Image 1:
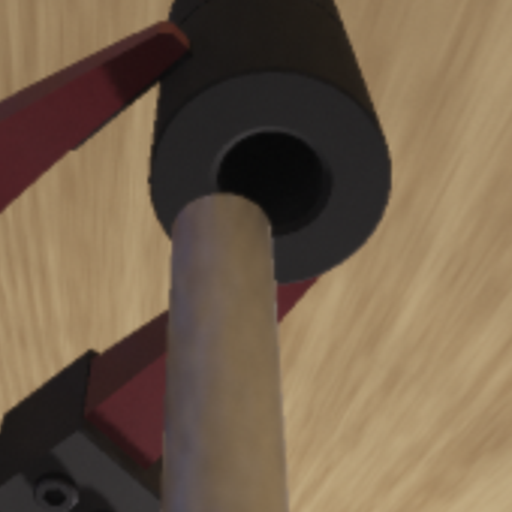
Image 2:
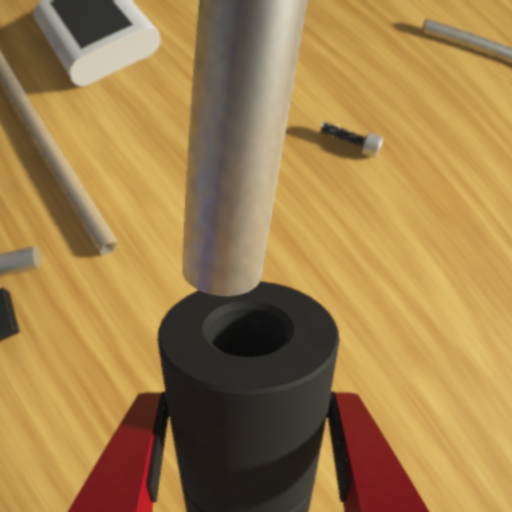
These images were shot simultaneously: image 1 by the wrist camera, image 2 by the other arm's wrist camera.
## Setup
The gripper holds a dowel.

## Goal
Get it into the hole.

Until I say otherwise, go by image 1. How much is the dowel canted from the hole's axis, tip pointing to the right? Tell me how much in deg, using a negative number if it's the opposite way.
1

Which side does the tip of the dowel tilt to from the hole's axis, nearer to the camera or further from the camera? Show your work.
If it were straight, the dowel would be seen about 28° from end-on
It's seen about 36° from end-on
Its tail end leans 36 - 28 = 8° further from the camera, so its tip points nearer to the camera
=> Nearer
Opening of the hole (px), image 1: (271, 183)
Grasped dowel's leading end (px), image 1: (221, 234)
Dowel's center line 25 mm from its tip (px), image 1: (224, 456)
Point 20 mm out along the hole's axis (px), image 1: (282, 294)
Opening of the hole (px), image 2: (248, 327)
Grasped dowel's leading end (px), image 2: (221, 270)
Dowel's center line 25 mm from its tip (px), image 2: (249, 24)
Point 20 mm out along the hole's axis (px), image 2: (249, 169)
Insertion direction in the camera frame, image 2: [0.00, 0.75, 0.66]
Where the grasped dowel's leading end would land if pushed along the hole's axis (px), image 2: (224, 345)
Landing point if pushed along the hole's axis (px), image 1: (220, 183)
